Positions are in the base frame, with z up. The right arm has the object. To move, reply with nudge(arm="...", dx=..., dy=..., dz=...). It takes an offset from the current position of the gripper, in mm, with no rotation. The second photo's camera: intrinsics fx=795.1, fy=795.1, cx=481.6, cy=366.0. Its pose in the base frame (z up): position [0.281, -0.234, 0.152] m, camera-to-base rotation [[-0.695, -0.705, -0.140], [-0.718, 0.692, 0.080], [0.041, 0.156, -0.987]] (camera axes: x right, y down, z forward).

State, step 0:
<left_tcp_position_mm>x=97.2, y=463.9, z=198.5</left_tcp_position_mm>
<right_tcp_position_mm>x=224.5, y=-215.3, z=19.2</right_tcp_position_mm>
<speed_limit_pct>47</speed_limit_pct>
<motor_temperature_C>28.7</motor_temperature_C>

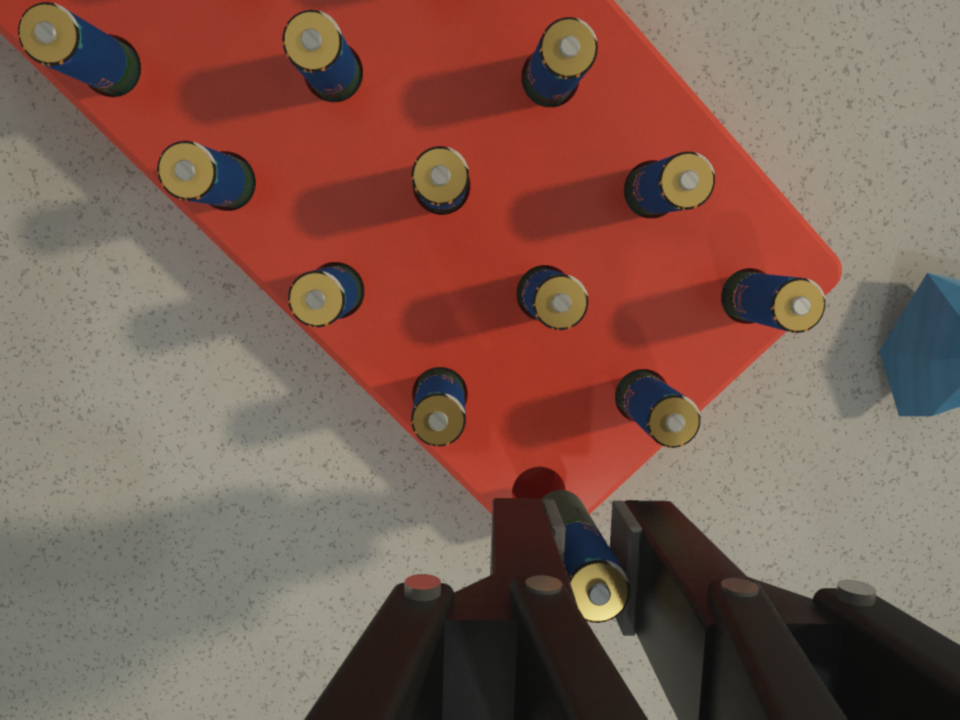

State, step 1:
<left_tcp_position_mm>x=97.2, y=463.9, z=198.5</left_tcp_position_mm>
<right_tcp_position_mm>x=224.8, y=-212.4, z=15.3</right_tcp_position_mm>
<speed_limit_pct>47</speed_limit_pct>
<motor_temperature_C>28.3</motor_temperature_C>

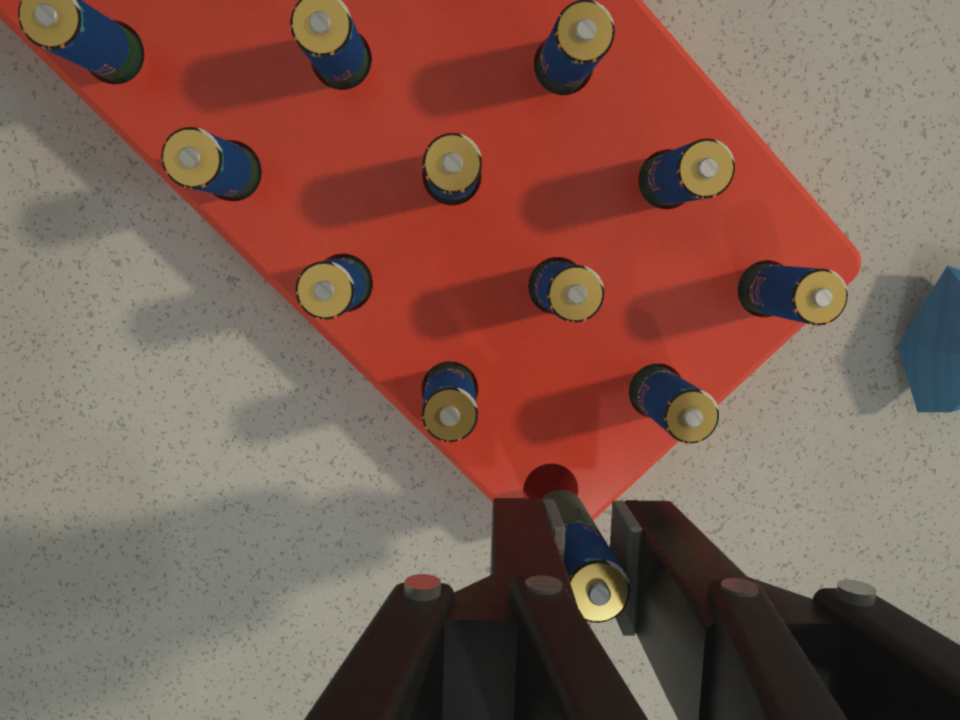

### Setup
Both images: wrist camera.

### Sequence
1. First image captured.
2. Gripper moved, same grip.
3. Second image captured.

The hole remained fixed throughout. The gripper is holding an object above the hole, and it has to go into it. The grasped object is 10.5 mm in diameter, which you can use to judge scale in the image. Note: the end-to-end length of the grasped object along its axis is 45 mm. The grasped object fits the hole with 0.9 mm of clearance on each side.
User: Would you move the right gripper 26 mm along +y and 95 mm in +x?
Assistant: nudge(arm="right", dx=95.0, dy=26.0, dz=0.0)
